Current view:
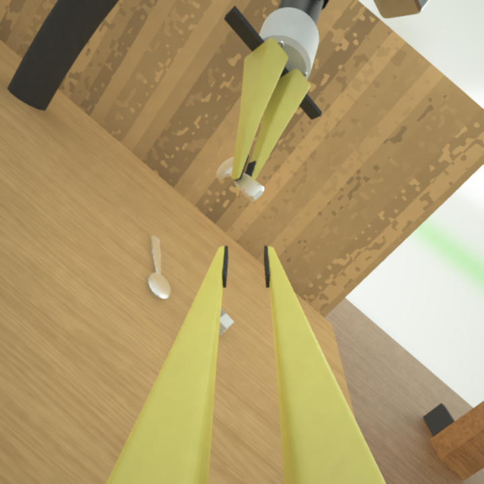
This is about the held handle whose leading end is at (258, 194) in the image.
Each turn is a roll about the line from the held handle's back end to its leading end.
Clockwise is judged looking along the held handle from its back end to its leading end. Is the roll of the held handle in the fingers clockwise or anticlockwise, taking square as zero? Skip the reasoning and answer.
Anticlockwise
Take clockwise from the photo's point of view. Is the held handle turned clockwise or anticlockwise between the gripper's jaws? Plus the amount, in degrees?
Clockwise, 10°
